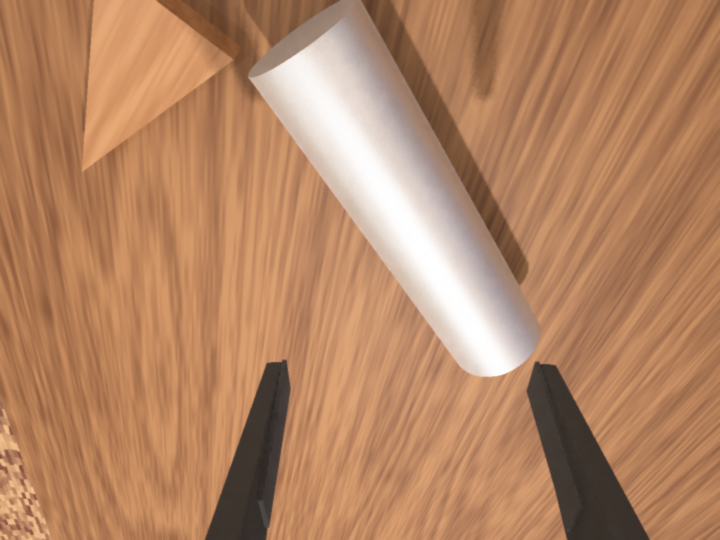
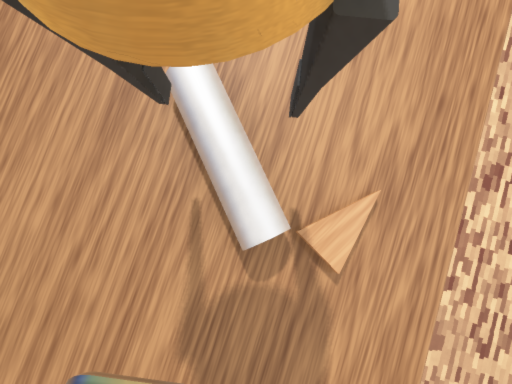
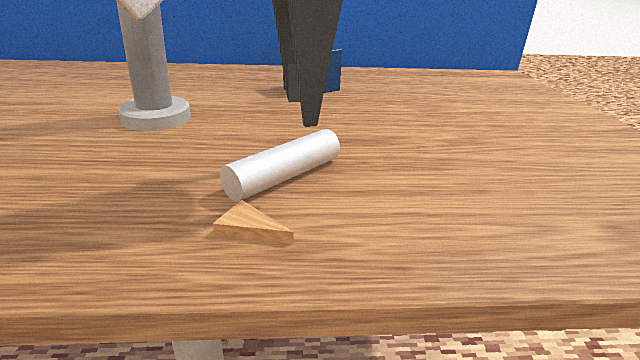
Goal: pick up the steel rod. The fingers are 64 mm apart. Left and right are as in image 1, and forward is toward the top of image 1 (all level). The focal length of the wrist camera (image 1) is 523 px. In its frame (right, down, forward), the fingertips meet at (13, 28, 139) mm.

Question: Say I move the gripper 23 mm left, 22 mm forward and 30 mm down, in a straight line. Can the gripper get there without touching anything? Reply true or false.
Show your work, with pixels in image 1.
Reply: Path of the gripper's tip: (408, 375) to (326, 242)
Height above the table: 71 mm to 42 mm
Nothing is in the way.
Answer: true

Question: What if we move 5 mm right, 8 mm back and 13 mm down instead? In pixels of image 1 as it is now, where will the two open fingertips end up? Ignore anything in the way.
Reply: (313, 357) and (530, 359)

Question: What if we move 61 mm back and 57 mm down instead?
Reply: (318, 365) and (469, 366)

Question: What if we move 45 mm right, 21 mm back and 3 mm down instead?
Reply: (448, 415) and (668, 417)
